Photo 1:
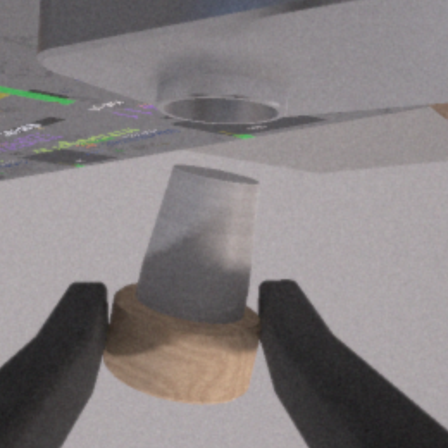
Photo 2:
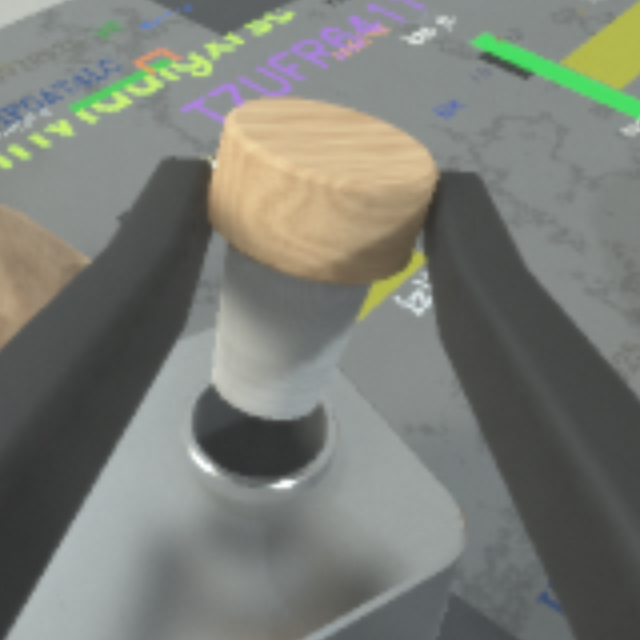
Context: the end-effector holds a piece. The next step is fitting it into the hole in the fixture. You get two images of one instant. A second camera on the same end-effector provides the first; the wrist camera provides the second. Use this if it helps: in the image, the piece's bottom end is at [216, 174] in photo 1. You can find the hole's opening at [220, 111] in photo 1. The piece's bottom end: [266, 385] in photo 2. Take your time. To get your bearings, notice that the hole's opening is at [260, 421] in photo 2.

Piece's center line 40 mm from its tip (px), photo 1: [176, 367]
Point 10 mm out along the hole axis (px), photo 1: [217, 163]
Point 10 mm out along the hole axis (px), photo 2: [265, 379]
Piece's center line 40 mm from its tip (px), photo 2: [331, 146]
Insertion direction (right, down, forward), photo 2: [-0.10, 0.80, 0.60]
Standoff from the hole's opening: 13 mm
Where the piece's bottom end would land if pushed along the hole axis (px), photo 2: [259, 439]
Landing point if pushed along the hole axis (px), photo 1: [221, 107]
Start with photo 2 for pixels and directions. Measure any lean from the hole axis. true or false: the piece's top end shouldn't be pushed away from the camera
true
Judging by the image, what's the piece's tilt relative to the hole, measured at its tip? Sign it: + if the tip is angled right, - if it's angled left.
-7°
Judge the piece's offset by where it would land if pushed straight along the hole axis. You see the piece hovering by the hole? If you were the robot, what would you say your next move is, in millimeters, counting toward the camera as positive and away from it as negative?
-4 mm
